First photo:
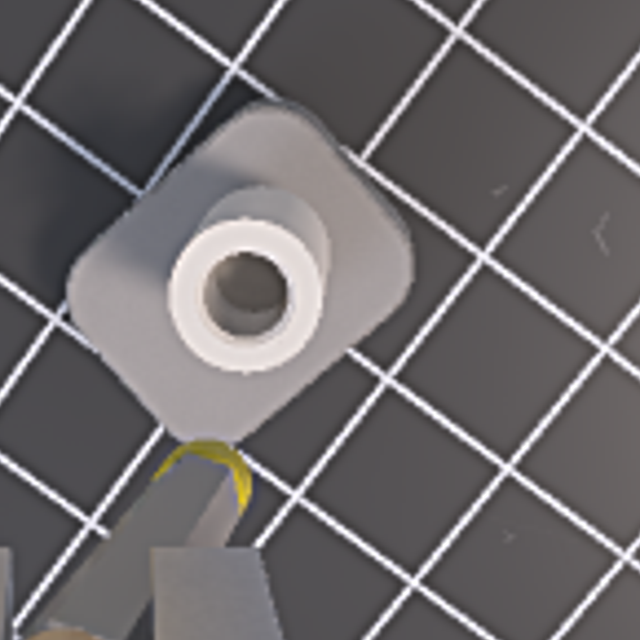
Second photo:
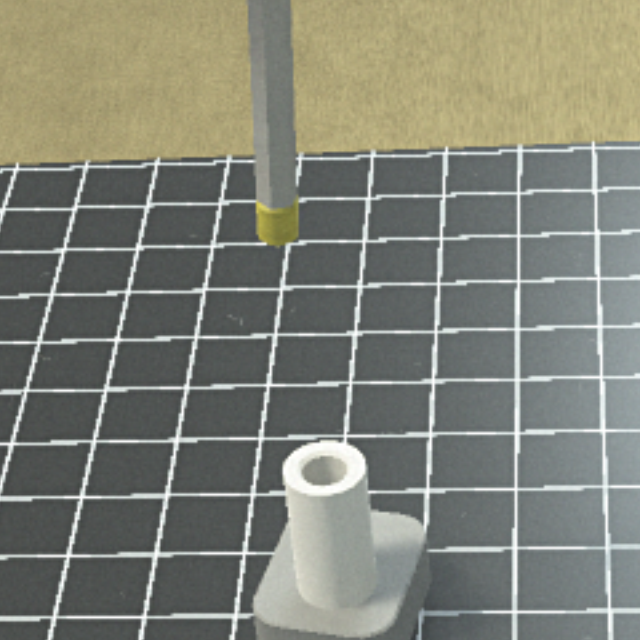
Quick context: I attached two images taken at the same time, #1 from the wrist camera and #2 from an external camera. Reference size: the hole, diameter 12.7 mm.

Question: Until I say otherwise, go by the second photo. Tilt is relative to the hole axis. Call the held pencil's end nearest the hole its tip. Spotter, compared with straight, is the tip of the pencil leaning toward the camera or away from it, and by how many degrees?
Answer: Away from the camera, 5°
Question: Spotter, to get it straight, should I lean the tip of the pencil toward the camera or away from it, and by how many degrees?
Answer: Toward the camera, 5°
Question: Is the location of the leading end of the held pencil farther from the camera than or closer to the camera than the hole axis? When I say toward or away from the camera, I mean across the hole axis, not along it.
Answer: farther
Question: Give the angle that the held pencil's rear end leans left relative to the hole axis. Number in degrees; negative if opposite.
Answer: -4
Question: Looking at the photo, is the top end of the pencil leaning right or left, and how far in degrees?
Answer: Right, 4°
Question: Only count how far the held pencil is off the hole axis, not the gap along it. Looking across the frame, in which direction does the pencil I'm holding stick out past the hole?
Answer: To the left.
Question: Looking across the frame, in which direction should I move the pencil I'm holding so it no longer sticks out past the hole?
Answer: To the right.
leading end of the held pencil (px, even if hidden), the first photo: (207, 482)
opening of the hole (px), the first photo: (245, 296)
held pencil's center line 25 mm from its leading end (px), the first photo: (184, 515)
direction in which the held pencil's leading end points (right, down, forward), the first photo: [0.13, -0.22, 0.97]
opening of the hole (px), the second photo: (324, 467)
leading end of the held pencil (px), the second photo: (278, 235)
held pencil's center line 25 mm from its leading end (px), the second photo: (275, 157)
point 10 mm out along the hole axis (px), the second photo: (321, 439)
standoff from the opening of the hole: 71 mm
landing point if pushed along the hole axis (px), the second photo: (304, 448)
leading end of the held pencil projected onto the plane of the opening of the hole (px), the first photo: (245, 365)
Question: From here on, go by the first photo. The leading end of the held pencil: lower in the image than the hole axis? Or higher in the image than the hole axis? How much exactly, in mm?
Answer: 10 mm lower
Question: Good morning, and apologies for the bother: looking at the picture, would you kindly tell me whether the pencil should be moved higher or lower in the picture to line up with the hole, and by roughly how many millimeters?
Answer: Higher, by 10 mm
